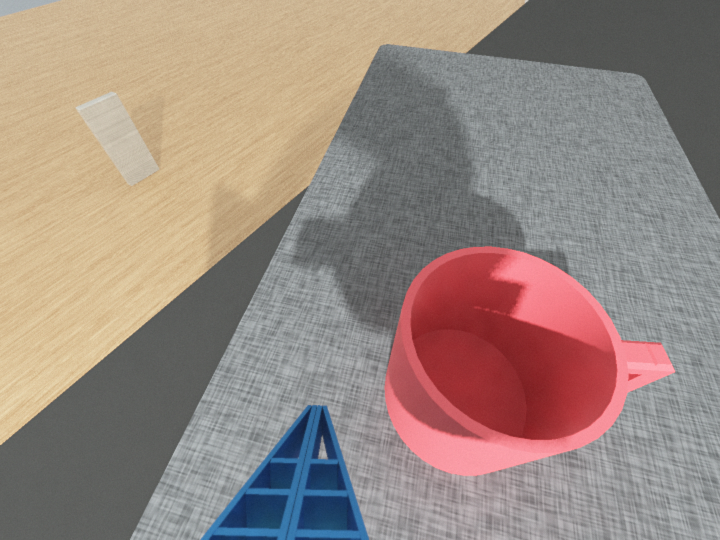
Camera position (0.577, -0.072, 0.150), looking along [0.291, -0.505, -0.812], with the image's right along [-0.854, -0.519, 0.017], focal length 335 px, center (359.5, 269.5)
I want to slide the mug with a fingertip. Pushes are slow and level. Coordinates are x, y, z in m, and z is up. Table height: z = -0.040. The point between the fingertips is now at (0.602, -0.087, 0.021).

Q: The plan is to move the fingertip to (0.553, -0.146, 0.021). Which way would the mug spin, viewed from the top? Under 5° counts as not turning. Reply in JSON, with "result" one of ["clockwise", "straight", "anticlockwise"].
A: {"result": "straight"}

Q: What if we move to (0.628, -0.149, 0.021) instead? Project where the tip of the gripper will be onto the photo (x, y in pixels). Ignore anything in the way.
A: (346, 270)

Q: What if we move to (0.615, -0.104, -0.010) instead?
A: (321, 387)
